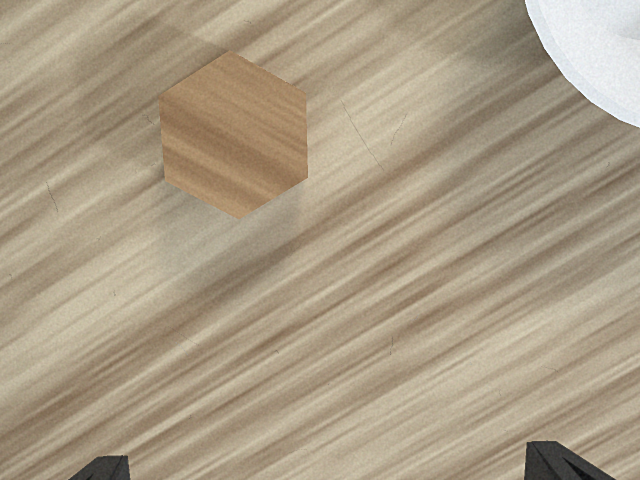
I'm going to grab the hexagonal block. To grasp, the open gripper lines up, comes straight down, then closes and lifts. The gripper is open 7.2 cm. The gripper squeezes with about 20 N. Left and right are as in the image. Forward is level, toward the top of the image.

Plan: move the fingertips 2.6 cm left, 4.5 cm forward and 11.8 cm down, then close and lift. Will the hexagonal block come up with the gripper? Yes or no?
Yes

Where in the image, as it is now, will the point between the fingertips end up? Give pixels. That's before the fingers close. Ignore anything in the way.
(241, 157)
